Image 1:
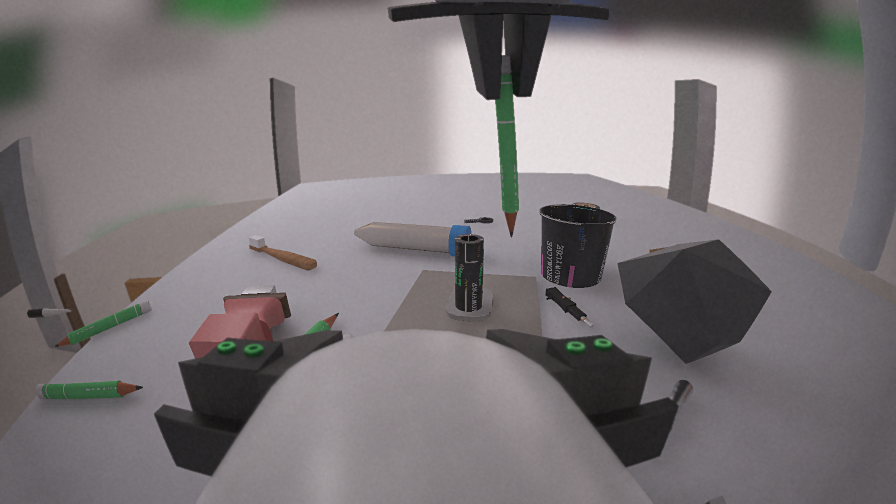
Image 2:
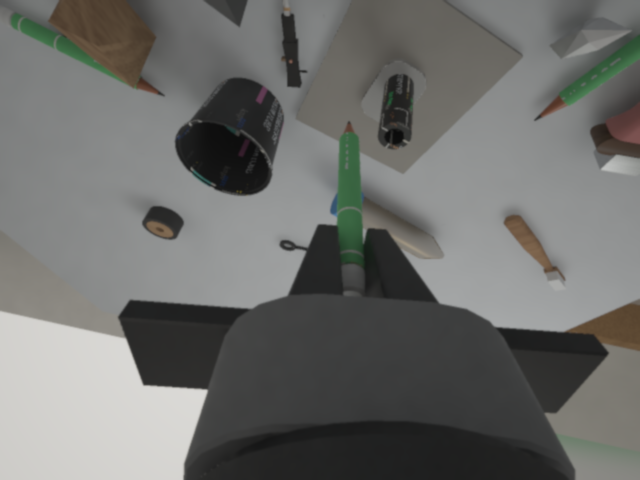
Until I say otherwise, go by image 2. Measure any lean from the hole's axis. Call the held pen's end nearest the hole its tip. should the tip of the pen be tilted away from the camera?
no
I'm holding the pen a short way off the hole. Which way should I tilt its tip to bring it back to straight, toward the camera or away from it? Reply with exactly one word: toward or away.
toward
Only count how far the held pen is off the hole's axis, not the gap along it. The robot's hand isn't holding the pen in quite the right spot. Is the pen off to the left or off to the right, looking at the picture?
It's off to the left.
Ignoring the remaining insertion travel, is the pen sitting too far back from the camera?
No.
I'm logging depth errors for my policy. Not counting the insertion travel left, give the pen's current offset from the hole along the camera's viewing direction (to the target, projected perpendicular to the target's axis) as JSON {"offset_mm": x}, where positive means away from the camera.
{"offset_mm": -6.4}
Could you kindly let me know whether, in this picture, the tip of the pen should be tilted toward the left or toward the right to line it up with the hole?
The tip should be tilted toward the right.
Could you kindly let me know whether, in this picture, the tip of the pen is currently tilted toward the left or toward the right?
The tip is tilted toward the left.
